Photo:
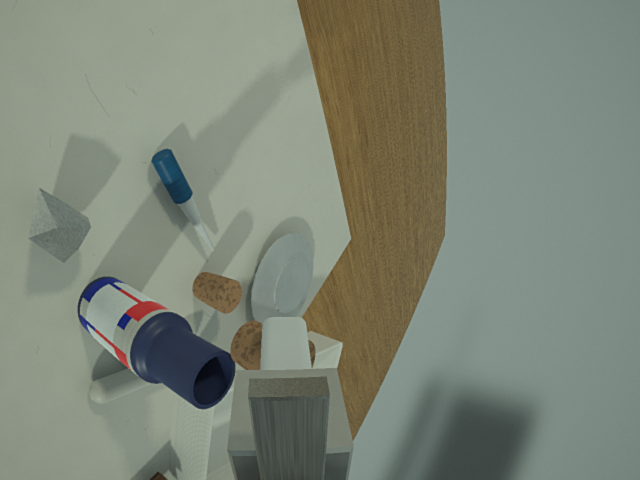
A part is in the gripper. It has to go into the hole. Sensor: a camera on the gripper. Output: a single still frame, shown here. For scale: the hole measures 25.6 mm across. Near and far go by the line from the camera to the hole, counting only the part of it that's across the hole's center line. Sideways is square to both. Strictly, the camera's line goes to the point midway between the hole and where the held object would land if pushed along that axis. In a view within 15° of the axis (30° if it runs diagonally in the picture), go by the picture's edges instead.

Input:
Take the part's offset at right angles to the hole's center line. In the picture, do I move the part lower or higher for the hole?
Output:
Move it lower in the picture.

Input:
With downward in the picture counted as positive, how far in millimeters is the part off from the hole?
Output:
-23.8 mm

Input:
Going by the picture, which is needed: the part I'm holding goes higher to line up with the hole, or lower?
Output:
lower

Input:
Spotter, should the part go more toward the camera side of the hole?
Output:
Yes

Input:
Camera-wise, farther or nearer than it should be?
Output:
Farther

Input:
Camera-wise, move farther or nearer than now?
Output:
Nearer

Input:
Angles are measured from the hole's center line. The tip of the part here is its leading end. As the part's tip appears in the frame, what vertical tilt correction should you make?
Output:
Tip tilted down

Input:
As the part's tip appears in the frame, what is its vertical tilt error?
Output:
Tip tilted up

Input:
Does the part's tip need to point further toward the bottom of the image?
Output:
Yes

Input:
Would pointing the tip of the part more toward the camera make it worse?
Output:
No

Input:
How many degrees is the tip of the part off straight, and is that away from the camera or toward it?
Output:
2°, away from the camera
